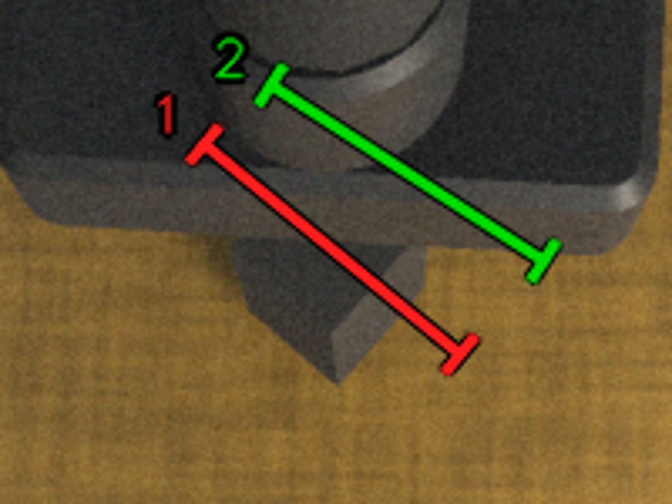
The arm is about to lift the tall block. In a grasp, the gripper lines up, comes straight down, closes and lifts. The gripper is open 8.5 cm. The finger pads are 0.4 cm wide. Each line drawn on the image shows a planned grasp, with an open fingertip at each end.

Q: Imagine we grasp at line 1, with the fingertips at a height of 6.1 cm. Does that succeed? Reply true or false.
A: true
